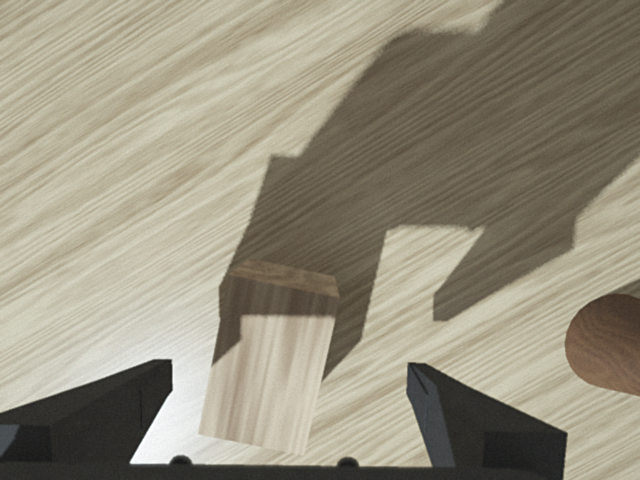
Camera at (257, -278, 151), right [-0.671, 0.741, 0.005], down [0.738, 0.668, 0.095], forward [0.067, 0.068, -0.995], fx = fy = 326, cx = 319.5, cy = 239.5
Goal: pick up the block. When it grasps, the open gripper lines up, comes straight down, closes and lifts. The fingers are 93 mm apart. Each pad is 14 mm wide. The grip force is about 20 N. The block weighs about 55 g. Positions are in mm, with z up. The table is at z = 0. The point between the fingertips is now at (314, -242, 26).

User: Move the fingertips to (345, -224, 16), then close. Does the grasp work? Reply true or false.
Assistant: false

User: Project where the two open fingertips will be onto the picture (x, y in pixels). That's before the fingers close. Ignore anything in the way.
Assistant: (169, 439) and (380, 442)

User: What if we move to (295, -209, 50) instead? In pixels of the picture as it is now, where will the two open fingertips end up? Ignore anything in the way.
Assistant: (255, 433) and (537, 437)

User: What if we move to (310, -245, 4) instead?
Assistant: (195, 338) and (394, 341)

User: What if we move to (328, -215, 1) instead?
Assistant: (220, 404) and (412, 407)
